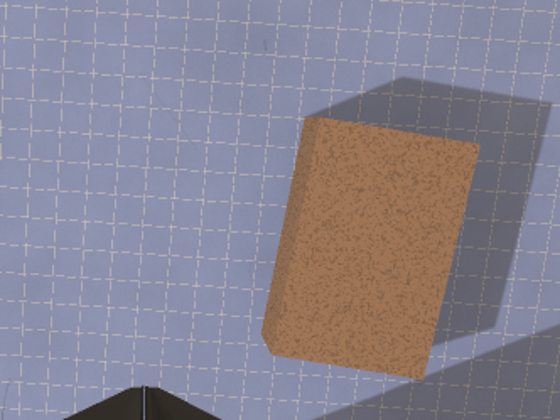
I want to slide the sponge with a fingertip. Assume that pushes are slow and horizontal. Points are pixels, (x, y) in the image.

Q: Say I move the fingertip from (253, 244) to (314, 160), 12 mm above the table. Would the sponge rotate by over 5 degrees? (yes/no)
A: yes

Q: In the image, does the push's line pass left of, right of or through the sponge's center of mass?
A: Left of it

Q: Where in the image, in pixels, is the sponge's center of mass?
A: (363, 245)

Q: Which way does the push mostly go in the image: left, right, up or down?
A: up
